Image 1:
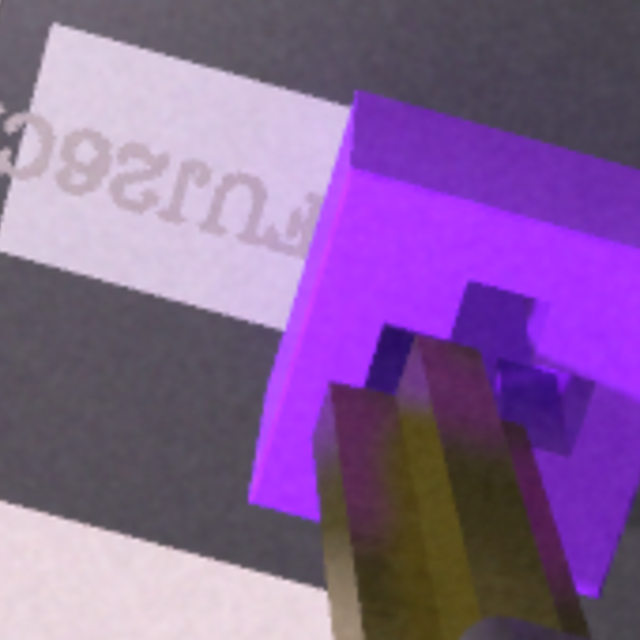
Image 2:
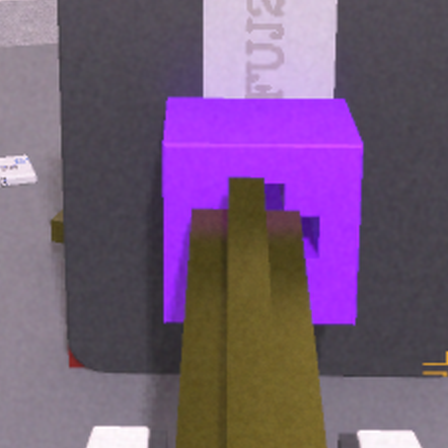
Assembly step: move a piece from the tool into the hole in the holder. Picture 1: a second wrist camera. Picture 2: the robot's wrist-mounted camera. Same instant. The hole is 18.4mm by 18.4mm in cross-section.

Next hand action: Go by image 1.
Swing the piece's back end 5.7° left and 3.5° to the near side, pivoting on its leading end. Shift the piece 5.0 mm right and 1.2 mm to the near side. Then push it straight in.

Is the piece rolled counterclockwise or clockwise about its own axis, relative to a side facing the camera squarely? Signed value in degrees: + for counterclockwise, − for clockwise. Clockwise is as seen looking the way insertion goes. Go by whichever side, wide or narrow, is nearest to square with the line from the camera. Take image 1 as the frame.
-27.2

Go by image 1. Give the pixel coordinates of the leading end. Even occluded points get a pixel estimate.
(418, 431)

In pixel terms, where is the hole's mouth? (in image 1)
(477, 390)

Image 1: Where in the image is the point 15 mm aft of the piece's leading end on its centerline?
(439, 530)

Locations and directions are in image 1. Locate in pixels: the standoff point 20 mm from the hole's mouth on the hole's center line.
(485, 504)

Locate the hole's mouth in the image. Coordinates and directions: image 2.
(261, 237)

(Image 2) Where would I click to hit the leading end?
(245, 224)

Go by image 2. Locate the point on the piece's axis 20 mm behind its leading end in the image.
(247, 302)

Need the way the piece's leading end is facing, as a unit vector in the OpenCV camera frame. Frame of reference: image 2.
[0.06, -0.35, 0.93]

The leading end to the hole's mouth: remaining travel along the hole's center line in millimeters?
4.8 mm

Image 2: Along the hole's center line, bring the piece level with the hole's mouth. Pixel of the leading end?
(244, 211)

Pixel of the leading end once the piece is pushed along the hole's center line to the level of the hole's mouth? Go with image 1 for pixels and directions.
(418, 406)

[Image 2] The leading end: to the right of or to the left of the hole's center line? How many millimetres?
Left, 2.3 mm
